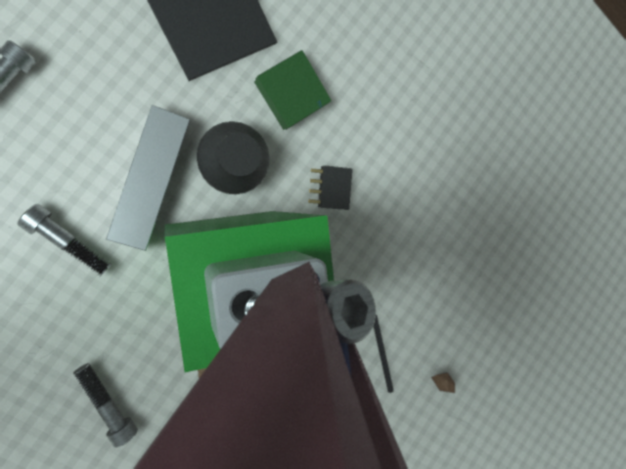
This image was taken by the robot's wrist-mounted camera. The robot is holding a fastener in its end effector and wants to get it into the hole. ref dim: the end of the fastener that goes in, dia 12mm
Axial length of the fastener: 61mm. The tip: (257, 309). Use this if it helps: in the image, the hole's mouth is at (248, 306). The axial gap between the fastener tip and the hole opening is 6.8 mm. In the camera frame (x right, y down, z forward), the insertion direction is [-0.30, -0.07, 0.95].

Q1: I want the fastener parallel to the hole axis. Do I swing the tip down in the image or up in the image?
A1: up
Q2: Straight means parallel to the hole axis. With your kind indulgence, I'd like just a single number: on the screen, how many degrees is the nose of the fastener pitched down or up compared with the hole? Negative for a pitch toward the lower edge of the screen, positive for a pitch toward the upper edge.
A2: -10°
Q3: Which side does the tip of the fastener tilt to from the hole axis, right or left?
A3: left
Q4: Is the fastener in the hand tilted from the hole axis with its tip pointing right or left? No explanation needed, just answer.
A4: left
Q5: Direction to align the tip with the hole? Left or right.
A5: left
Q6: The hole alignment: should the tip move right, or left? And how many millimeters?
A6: left, 3 mm
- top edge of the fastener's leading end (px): (256, 295)
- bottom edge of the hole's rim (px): (248, 322)
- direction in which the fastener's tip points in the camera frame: [-0.57, 0.13, 0.82]
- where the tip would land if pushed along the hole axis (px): (254, 306)
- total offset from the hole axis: 3 mm
